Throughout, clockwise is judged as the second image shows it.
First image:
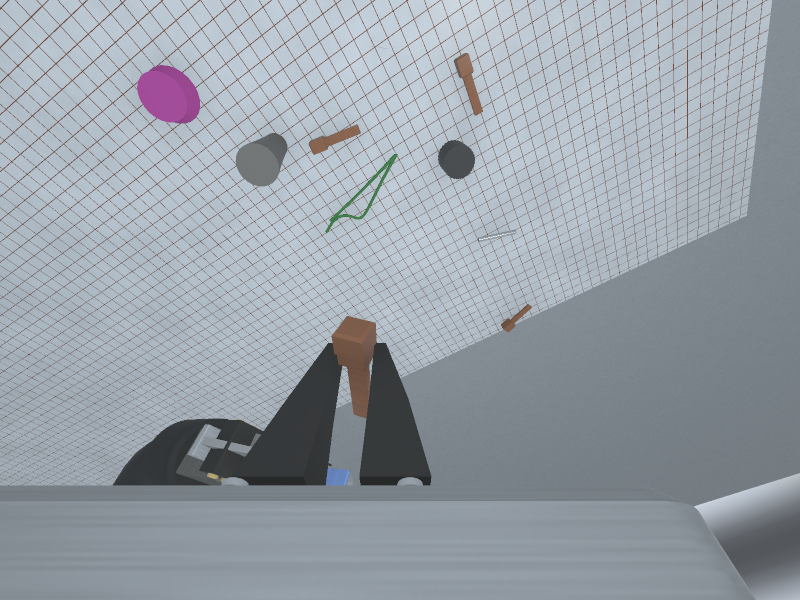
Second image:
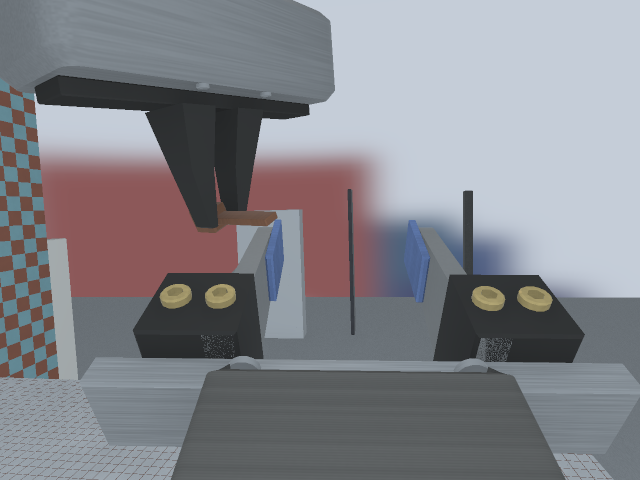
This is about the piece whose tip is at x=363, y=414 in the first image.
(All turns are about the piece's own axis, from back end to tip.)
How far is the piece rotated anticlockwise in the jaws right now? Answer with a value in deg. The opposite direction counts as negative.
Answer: 20

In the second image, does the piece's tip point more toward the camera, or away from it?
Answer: toward

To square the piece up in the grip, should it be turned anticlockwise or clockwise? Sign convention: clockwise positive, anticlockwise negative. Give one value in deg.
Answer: 20
